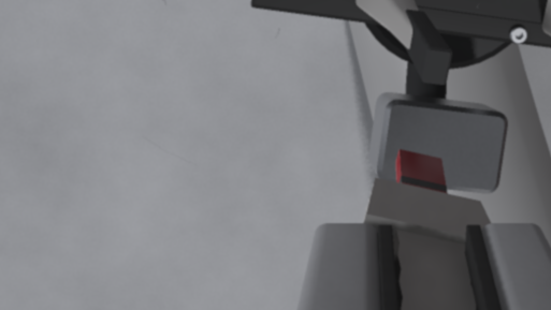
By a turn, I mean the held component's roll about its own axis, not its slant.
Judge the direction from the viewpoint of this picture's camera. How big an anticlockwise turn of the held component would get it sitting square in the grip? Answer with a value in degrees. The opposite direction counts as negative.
13

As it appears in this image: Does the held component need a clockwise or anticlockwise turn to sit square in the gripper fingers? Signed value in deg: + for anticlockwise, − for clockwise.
13
